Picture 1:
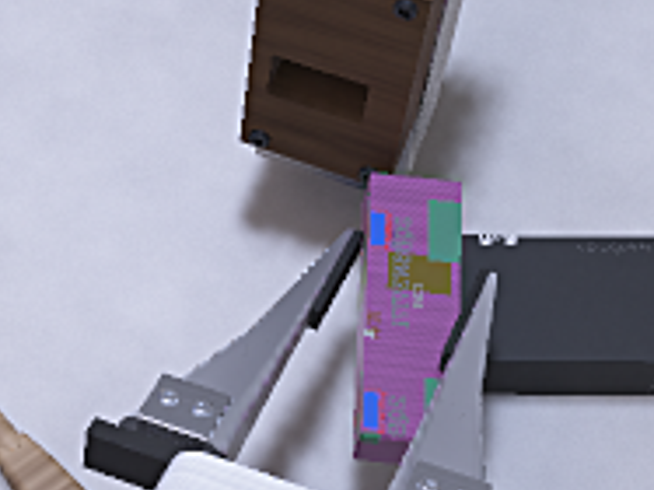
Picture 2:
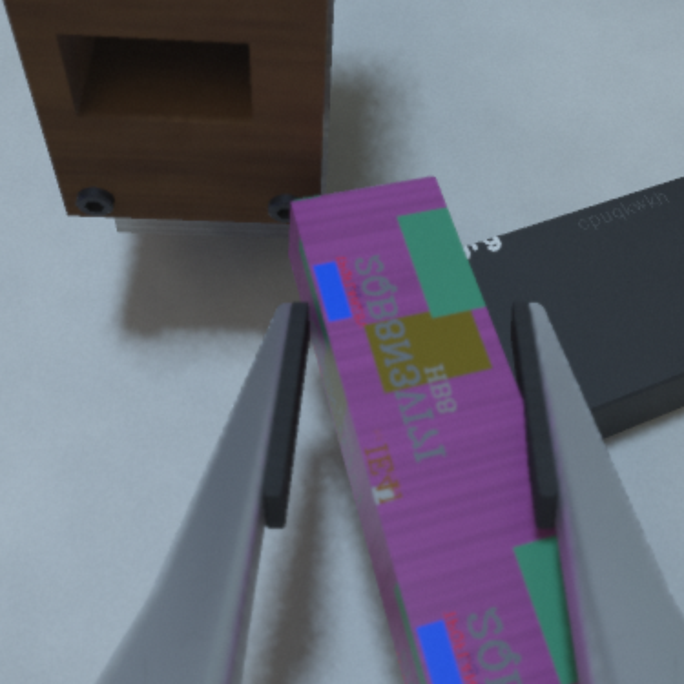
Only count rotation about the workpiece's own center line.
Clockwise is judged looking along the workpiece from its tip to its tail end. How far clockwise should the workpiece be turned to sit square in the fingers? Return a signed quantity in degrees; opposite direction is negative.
7
